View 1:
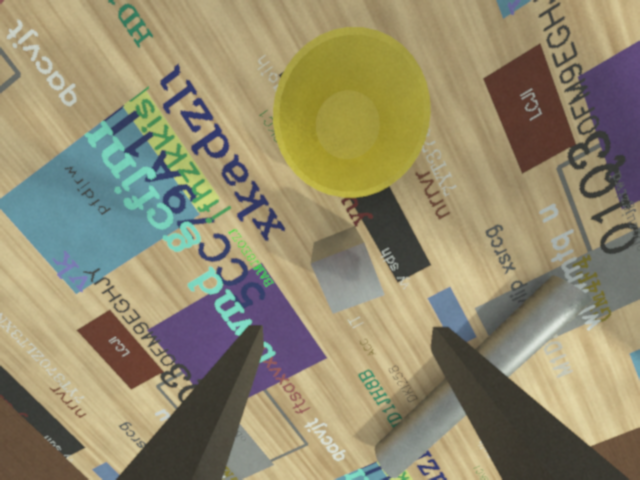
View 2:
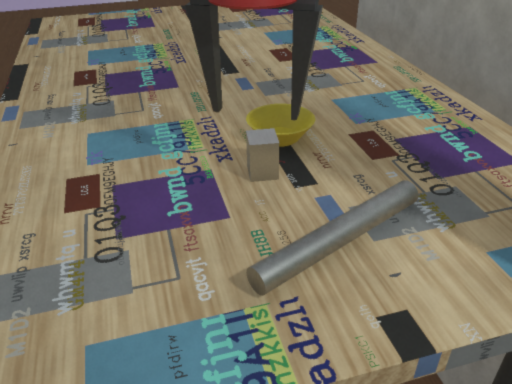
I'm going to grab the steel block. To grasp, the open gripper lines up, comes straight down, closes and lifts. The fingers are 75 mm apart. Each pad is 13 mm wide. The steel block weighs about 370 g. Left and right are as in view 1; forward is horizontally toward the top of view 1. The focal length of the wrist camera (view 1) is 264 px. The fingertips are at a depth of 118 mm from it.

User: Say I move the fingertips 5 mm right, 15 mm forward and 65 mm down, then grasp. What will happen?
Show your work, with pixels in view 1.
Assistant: Open fingertips: [291, 258] and [402, 258]
Their height above the table: 13 mm
Way in: clear.
The fingers overlap it by 33 mm from their tips.
Width at the pads: 39 mm
Once gripped, the pads press on it about 5° from head-on.
Weight: about 370 g
Center of mass: [344, 265], 1 mm horizontally from the middle of where it's gripped
The pads can hold that.
Answer: It's held firmly, and lifts cleanly.

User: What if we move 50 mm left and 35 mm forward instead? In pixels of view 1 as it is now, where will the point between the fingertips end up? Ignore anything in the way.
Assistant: [230, 262]

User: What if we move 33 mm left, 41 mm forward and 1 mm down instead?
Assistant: [270, 248]
